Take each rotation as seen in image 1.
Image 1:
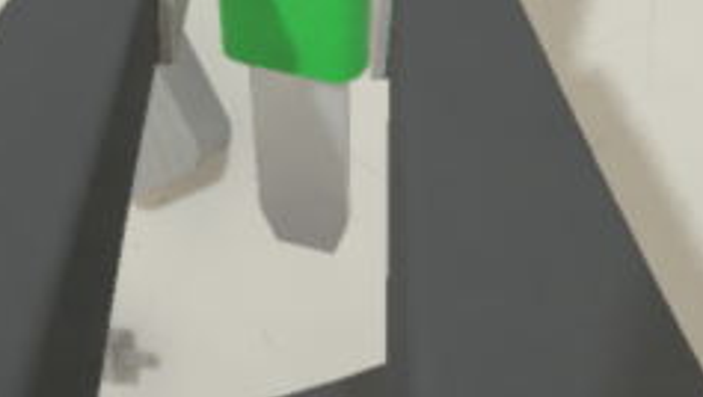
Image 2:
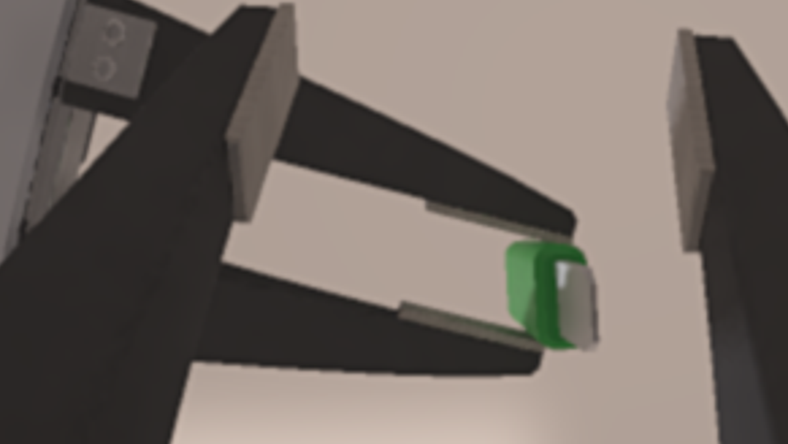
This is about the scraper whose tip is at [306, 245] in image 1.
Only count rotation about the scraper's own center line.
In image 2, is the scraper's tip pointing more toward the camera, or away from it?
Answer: Toward
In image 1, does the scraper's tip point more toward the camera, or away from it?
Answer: Away
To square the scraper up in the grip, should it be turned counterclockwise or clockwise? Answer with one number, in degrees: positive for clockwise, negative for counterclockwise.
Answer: -17
